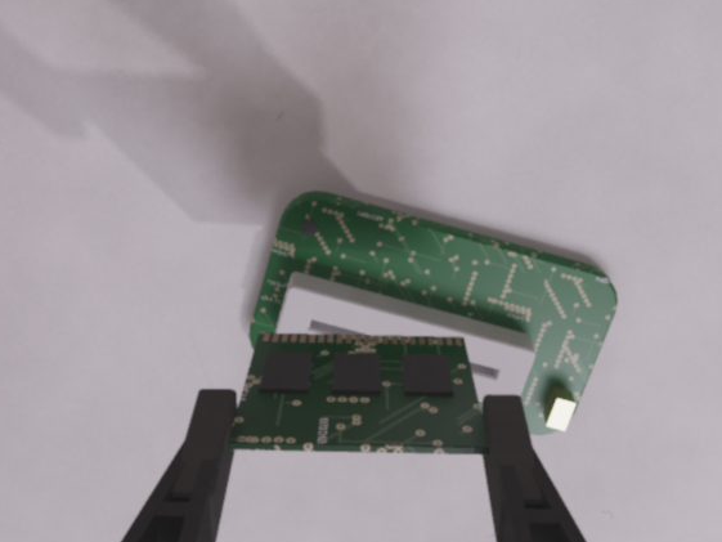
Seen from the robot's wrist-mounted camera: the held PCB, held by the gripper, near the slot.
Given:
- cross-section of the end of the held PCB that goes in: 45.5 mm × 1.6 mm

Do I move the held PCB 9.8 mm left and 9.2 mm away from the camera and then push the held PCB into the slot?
Not yet. That move goes the wrong way. Swing the held PCB's rear end 5° away from the camera, pivoting on its leading end. Roll it 15° clockwise, as seen from its rear end. Shift the held PCB 9.8 mm right and 9.2 mm away from the camera. Then guide it straight in.
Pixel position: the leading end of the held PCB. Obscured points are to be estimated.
[361, 337]
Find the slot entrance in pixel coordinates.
[403, 349]
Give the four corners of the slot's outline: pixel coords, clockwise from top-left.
[311, 320], [498, 370], [495, 378], [308, 328]
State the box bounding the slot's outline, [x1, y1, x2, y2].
[308, 320, 498, 378]
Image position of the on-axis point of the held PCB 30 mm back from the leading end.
[359, 417]
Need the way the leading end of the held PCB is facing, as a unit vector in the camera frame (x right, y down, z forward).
[0.00, -0.17, 0.99]
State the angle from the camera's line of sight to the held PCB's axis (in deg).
28°
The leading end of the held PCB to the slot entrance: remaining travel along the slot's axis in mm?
9.9 mm
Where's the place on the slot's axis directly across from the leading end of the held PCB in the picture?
[404, 375]
